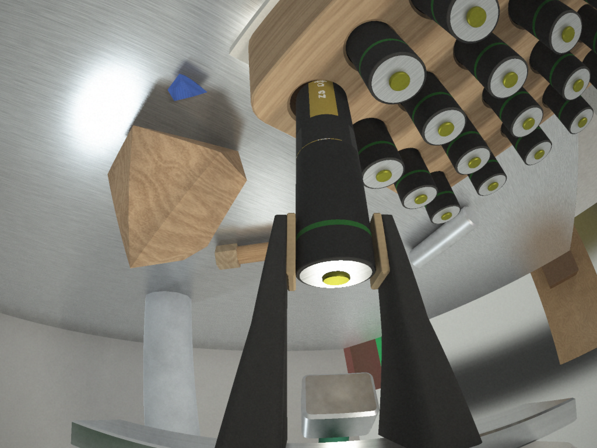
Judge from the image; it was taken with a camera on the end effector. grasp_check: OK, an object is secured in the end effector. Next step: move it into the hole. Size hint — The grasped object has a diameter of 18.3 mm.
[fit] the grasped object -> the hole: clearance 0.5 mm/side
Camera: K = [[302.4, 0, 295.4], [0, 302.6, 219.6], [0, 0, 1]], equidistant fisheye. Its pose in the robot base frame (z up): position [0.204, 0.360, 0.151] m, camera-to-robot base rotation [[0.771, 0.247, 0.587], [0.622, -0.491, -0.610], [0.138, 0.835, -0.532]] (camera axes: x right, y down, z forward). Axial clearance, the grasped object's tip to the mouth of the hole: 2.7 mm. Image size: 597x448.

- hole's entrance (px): (316, 103)
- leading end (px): (321, 100)
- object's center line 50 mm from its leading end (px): (332, 219)
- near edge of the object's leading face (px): (314, 80)
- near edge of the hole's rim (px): (308, 83)
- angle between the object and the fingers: 0°
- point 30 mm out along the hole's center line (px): (334, 161)
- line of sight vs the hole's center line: 37°
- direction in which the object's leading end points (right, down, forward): [0.00, -0.85, 0.53]
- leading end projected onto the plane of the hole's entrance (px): (320, 96)
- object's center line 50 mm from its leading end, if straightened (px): (359, 217)
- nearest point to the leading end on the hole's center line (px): (317, 107)
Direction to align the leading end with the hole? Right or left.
left
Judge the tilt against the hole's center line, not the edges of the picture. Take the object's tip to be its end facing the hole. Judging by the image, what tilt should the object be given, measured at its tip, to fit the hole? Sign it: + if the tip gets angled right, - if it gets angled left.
-8°
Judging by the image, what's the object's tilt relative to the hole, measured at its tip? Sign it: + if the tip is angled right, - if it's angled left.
8°
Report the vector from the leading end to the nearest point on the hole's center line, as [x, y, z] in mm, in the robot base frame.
[0.9, -3.3, 0.0]
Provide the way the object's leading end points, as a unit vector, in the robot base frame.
[0.11, 0.09, -0.99]
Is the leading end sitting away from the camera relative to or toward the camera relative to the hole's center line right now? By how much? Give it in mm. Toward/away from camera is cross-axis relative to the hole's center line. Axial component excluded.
toward, 2.5 mm
